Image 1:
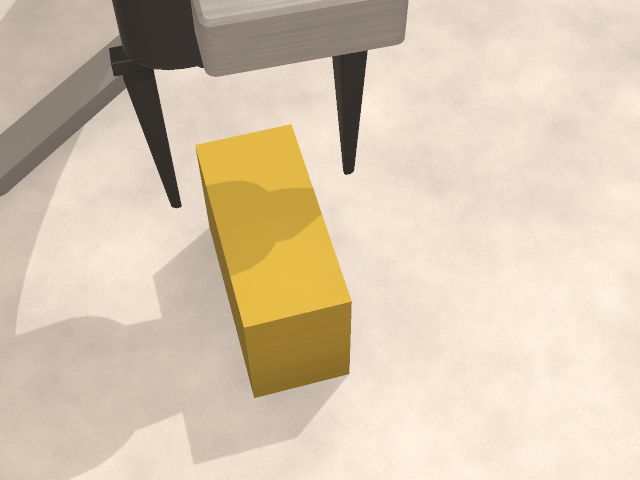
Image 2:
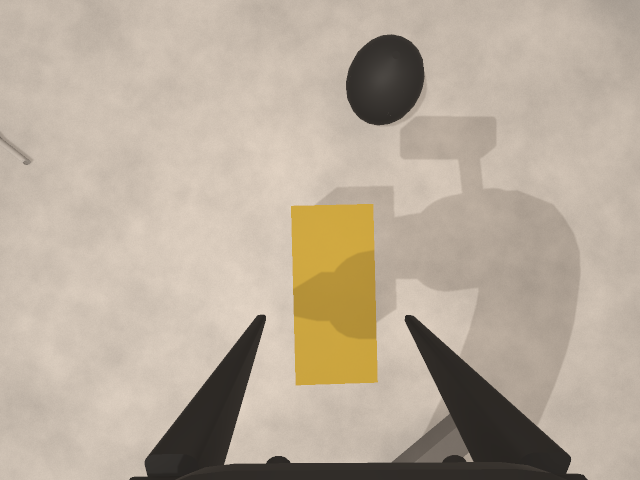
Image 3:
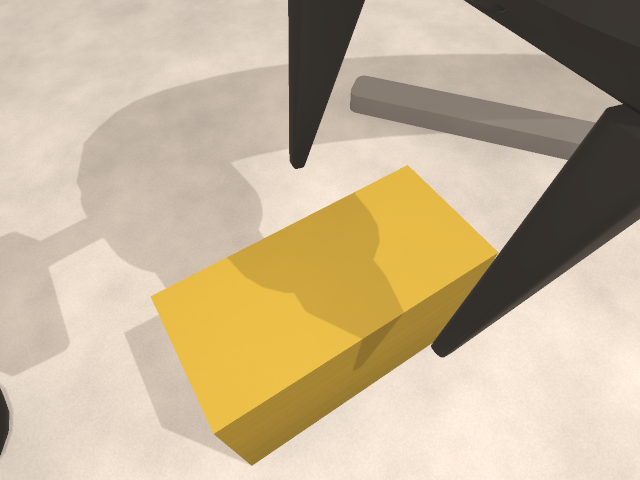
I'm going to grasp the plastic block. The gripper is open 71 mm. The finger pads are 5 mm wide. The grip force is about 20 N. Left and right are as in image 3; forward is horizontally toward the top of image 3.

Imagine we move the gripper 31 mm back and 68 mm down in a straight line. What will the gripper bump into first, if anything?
The plastic block
